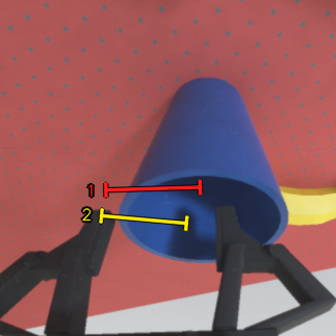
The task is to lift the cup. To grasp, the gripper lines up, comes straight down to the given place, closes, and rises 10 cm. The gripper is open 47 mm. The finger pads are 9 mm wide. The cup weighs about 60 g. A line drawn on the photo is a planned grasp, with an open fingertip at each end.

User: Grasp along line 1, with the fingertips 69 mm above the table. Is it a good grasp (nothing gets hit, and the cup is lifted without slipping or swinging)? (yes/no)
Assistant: yes
